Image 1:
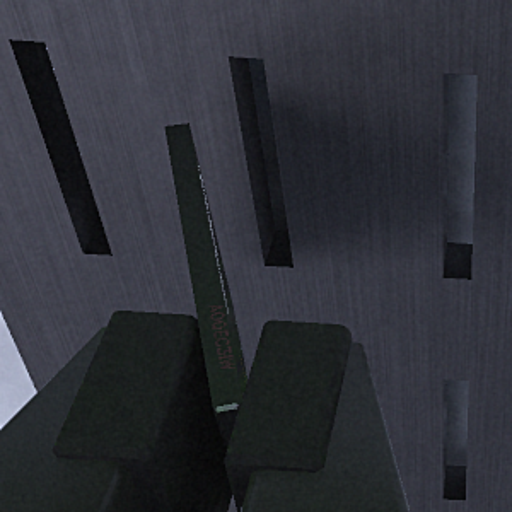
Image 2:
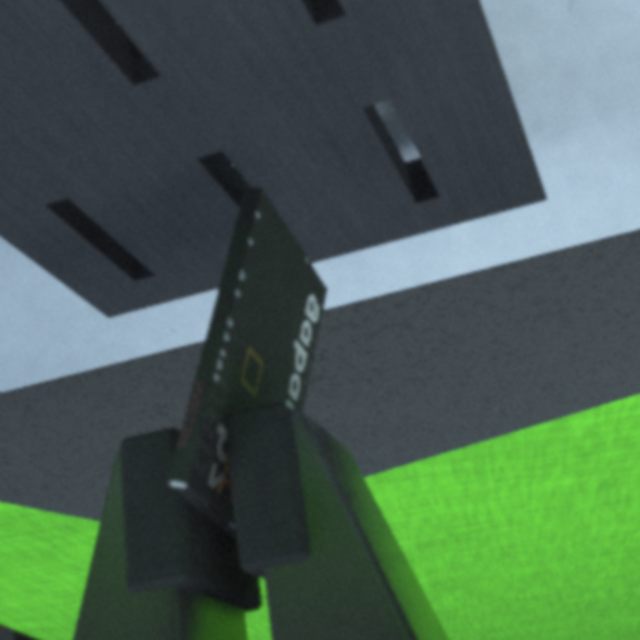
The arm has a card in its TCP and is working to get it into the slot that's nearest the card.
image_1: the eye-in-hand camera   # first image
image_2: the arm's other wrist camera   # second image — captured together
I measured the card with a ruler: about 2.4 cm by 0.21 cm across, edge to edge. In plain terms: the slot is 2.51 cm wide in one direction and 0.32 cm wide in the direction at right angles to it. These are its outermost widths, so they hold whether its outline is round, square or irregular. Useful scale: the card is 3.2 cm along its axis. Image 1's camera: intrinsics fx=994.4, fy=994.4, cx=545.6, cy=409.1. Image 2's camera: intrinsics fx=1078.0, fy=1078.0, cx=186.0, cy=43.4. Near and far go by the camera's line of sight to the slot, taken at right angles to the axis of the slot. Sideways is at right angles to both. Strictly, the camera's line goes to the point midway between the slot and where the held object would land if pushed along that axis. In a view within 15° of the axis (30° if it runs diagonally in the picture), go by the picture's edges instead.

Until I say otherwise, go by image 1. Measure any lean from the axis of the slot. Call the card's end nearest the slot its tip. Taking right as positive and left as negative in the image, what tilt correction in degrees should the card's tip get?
20°
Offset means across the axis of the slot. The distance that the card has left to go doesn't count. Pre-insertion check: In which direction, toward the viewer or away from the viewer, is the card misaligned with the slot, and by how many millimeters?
Away from the viewer, 3.1 mm
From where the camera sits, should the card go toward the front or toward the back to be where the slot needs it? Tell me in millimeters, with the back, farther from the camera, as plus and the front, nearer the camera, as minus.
-3.1 mm
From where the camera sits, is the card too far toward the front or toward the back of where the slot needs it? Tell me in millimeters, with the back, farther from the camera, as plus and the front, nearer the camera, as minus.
+3.1 mm
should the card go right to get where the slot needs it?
yes
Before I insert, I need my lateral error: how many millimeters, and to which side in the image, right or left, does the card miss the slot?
3.8 mm, left
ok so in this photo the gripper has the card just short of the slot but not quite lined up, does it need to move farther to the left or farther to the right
farther to the right
